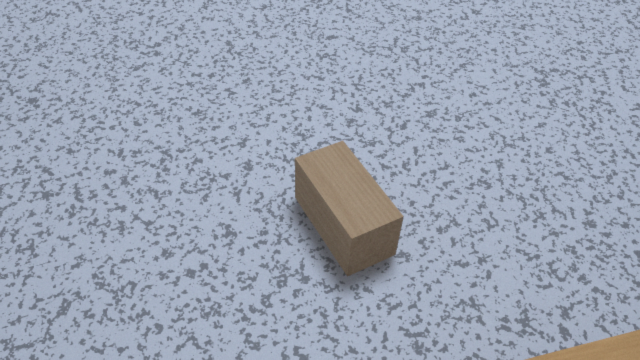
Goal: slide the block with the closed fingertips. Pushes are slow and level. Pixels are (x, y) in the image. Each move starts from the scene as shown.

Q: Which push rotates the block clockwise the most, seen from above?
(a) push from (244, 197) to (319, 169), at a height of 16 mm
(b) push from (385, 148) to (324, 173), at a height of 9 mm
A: (a)

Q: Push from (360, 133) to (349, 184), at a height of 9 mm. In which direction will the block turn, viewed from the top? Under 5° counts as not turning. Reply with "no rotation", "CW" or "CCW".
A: CCW

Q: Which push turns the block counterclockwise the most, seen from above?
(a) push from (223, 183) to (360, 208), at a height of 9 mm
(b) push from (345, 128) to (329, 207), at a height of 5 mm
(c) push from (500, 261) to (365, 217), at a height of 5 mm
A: (b)

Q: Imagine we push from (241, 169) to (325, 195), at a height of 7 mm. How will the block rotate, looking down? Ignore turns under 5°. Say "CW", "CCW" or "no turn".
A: CW

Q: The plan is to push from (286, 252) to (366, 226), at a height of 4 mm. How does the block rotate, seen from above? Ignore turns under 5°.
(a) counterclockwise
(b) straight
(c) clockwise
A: a
